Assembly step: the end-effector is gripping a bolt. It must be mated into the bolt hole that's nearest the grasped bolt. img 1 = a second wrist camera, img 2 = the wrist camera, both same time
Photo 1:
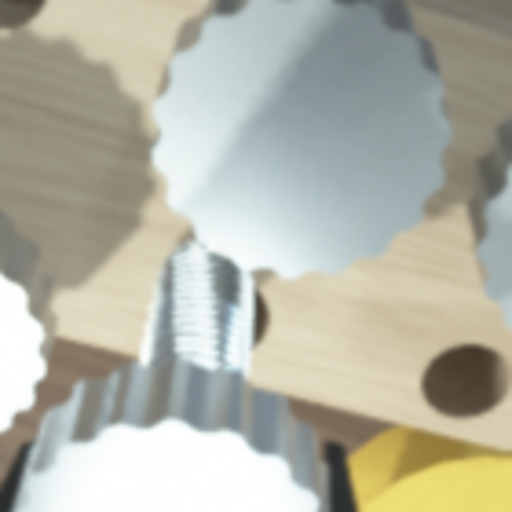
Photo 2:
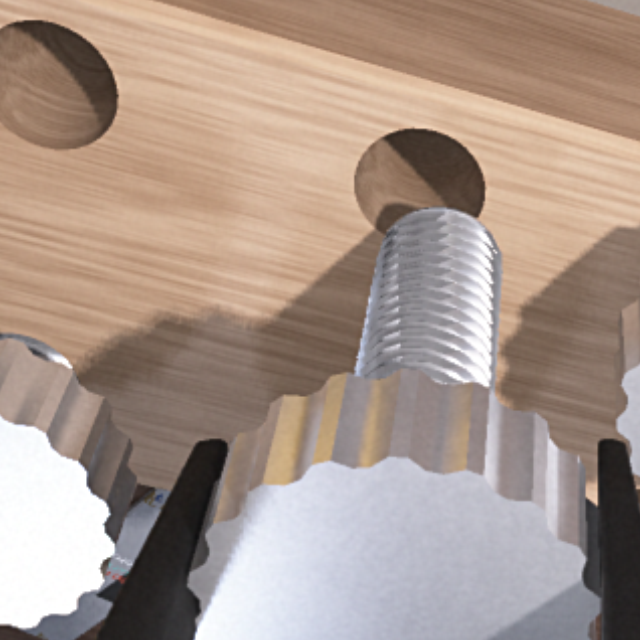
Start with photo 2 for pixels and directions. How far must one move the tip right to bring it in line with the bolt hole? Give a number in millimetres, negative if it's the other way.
-3.8
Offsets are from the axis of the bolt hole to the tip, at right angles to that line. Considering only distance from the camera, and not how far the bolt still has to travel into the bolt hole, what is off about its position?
It is too far from the camera
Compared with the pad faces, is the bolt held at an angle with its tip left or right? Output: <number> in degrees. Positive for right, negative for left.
0.0
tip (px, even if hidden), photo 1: (206, 281)
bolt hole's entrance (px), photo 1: (223, 317)
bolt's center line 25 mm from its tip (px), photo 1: (195, 366)
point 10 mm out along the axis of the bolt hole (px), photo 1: (219, 349)
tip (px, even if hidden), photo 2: (440, 258)
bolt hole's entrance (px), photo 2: (419, 189)
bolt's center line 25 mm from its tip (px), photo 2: (426, 373)
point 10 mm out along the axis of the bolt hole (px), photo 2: (413, 229)
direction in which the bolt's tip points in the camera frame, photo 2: [0.00, -0.64, 0.77]
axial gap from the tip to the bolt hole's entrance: 2.6 mm
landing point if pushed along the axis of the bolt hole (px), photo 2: (442, 248)
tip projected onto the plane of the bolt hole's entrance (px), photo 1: (207, 274)
